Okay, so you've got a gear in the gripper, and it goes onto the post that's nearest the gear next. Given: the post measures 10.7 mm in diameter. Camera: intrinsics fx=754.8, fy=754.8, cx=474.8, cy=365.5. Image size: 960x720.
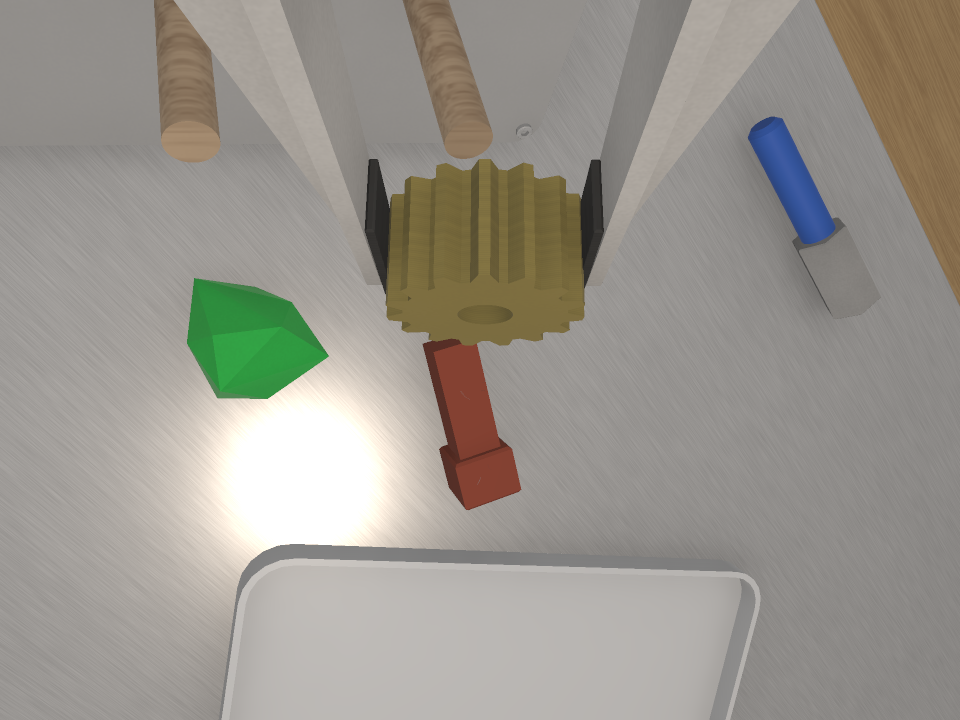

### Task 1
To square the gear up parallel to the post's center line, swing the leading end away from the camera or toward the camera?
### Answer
Away
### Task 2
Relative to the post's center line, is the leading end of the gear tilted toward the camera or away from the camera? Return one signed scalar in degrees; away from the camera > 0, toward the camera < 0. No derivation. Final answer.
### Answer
-9
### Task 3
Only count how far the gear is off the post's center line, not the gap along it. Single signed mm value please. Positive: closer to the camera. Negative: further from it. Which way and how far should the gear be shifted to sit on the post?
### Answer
4.4
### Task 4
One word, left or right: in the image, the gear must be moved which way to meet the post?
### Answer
right
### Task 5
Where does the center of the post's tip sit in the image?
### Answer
(468, 140)
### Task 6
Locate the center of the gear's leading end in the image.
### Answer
(485, 211)
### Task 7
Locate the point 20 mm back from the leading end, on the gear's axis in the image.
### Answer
(485, 299)
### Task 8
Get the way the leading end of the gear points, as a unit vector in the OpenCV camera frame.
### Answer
[0.01, -0.96, 0.29]
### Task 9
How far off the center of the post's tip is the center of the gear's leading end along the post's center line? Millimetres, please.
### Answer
15.9 mm
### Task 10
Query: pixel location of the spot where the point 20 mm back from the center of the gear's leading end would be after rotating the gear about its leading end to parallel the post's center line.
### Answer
(509, 288)
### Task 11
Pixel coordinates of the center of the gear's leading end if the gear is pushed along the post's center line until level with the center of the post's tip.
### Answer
(468, 155)
